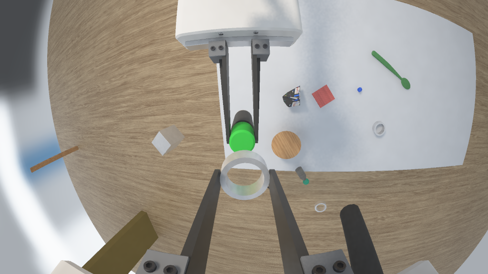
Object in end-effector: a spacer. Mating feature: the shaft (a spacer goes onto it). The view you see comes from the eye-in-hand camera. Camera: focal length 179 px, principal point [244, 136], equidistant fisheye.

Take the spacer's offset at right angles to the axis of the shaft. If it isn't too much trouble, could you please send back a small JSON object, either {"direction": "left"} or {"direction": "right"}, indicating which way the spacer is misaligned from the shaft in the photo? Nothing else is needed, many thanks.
{"direction": "right"}
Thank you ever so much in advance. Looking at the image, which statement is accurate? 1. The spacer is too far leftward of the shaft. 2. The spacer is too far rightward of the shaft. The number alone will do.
2
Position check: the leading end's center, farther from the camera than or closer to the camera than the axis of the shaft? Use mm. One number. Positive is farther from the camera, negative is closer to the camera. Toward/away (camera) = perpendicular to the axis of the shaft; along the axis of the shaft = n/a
15.4
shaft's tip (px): [242, 143]
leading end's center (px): [244, 171]
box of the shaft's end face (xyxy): [231, 132, 253, 153]
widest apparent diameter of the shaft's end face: 22 px
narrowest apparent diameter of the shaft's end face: 21 px
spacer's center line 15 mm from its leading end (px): [245, 180]
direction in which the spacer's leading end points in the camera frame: [-0.04, -0.30, 0.95]
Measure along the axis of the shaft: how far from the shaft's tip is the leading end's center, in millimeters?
Can't tell exactly from this far: probably 24 to 43 mm. A closer look would settle it.
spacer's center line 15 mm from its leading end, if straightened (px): [244, 180]
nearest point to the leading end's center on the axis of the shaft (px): [241, 154]
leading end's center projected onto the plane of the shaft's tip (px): [244, 157]
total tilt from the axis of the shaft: 3 degrees
